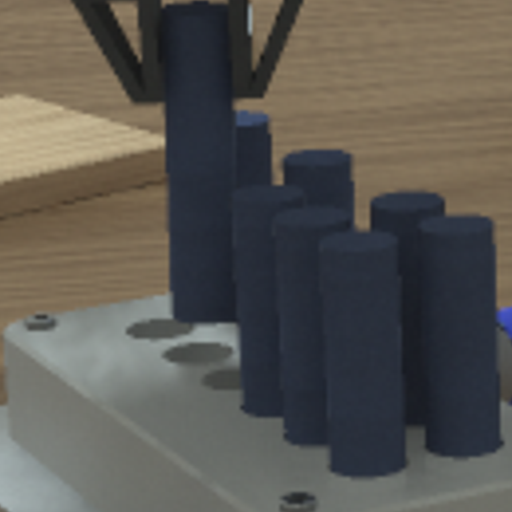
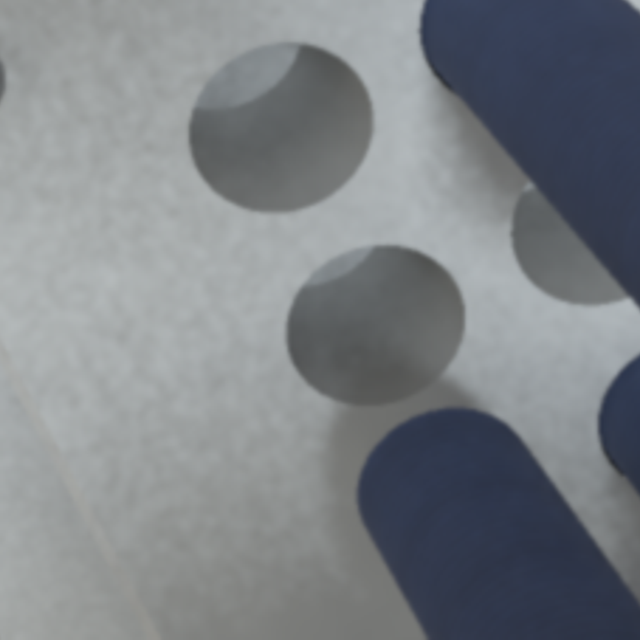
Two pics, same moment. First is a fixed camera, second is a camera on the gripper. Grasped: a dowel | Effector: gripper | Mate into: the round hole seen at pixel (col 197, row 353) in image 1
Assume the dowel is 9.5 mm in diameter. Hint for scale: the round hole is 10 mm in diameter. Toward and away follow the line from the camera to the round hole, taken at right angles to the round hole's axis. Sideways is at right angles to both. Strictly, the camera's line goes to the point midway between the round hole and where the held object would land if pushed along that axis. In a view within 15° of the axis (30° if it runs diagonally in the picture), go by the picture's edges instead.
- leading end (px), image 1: (206, 314)
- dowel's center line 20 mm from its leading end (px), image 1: (201, 172)
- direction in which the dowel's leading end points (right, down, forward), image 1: [0.01, 0.96, 0.28]
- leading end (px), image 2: (445, 486)
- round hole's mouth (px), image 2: (375, 326)
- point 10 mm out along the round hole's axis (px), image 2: (436, 426)
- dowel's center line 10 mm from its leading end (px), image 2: (520, 605)
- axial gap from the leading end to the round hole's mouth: 0.72 cm
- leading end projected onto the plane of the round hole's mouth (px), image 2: (401, 412)
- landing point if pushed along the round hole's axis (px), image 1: (208, 364)

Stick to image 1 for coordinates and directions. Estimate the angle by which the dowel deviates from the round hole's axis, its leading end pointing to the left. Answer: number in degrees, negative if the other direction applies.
2

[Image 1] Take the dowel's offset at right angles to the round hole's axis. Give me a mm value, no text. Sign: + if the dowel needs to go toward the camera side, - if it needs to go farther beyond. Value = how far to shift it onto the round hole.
-5.5

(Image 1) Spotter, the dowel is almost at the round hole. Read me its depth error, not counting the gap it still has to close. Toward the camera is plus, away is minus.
+5.5 mm
